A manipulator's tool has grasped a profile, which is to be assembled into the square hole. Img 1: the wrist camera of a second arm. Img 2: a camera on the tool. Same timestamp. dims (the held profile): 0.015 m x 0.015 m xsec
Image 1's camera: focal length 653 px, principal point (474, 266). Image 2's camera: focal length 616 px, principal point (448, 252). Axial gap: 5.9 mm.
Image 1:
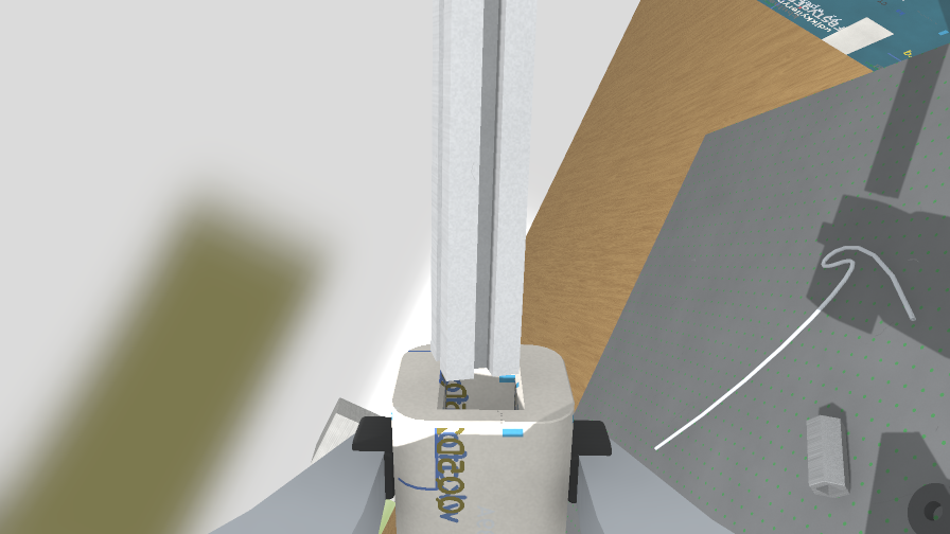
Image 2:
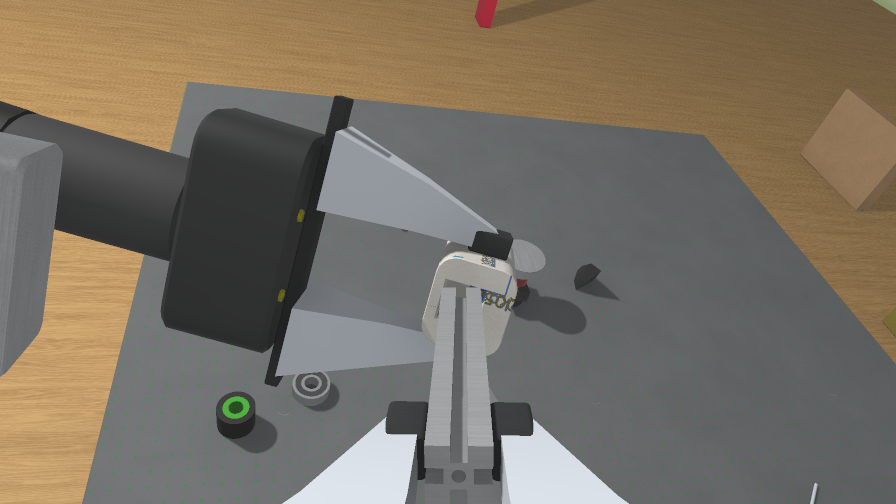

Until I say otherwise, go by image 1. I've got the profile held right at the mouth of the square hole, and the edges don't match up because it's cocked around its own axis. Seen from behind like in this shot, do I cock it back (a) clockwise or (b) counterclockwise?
a

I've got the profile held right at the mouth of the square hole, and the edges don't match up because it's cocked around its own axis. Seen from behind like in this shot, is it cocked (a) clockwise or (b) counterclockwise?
b

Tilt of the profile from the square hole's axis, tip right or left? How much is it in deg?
Left, 1 degree

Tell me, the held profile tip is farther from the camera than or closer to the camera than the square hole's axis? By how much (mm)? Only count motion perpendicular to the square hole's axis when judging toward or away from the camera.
Farther, 0.1 mm

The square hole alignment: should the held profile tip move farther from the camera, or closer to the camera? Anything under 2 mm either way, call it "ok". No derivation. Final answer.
ok

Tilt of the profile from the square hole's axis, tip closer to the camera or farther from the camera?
Closer

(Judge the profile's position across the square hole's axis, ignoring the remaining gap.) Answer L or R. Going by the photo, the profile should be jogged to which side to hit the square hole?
R

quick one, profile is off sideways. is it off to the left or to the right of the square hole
to the left
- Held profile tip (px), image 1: (473, 361)
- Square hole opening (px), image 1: (480, 386)
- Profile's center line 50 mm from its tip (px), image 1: (479, 116)
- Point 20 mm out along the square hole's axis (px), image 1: (481, 300)
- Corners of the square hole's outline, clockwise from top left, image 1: (446, 368), (515, 369), (519, 407), (442, 406)
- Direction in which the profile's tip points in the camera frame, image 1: [-0.03, 0.96, 0.29]
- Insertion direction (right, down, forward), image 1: [-0.01, 0.94, 0.35]
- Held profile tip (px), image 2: (461, 305)
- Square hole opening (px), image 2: (460, 304)
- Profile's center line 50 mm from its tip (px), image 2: (460, 360)
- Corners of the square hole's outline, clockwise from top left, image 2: (447, 281), (484, 292), (473, 327), (436, 316)
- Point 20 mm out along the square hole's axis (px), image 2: (457, 321)
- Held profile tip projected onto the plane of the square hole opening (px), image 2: (461, 301)
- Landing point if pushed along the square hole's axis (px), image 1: (473, 386)

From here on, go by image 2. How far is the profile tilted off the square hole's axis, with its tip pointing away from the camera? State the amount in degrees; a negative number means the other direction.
-1

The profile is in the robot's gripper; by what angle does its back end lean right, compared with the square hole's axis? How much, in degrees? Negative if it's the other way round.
3

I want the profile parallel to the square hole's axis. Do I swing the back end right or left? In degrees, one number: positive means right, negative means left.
-3
